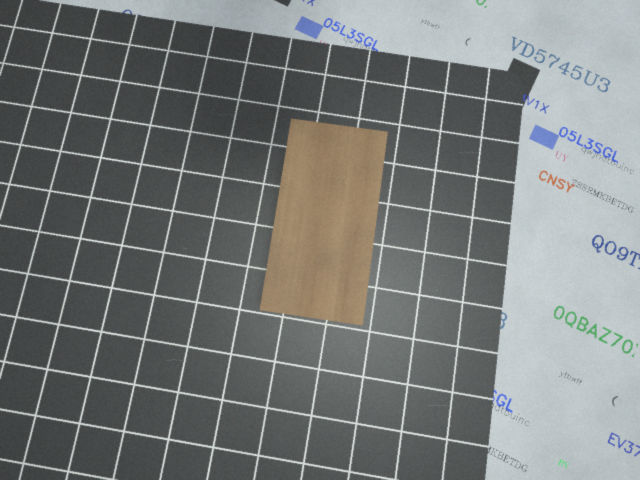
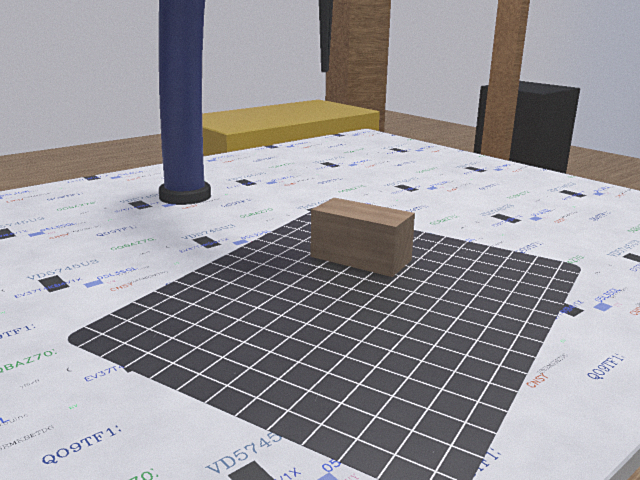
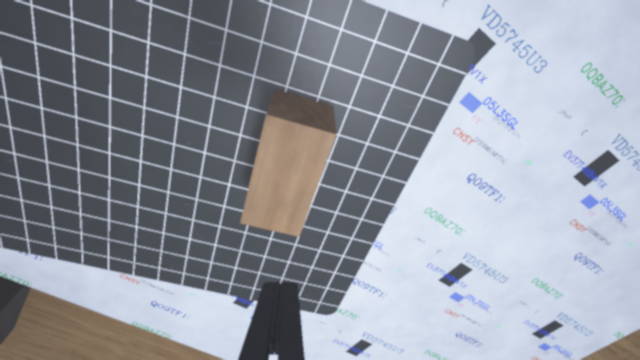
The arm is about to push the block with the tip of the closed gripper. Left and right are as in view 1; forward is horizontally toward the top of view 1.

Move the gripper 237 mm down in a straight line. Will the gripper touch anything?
Yes.
